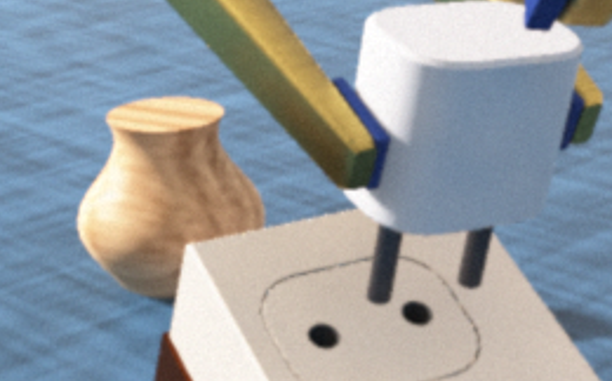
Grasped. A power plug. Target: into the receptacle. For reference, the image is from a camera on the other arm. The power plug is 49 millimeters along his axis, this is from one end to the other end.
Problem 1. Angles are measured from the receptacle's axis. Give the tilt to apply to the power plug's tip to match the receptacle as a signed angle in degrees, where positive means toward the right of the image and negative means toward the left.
-7.1°
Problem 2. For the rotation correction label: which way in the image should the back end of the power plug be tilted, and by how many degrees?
Right, 7.1°
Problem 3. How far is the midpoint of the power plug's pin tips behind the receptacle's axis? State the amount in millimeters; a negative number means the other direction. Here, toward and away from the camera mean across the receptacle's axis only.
6
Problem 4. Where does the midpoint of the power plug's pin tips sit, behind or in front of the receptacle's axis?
Behind
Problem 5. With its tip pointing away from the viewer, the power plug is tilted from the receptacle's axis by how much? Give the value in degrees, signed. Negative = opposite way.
-14.5
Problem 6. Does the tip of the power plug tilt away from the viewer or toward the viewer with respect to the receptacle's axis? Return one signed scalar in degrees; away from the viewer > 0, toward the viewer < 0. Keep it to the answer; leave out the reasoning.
-14.5
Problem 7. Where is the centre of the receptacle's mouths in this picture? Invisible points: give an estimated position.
(371, 324)
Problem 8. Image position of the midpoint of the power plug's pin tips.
(424, 291)
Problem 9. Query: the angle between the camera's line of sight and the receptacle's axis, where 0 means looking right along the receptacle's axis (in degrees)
43.8°
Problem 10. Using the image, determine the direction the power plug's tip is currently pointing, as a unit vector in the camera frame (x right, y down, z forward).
[-0.10, 0.84, 0.53]
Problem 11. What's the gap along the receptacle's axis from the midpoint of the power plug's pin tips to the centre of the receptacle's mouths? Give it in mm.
6 mm
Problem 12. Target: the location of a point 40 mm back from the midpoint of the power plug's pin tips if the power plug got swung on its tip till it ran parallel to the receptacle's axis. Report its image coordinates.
(485, 120)
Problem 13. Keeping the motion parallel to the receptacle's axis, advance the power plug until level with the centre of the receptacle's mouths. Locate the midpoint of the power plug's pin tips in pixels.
(415, 315)
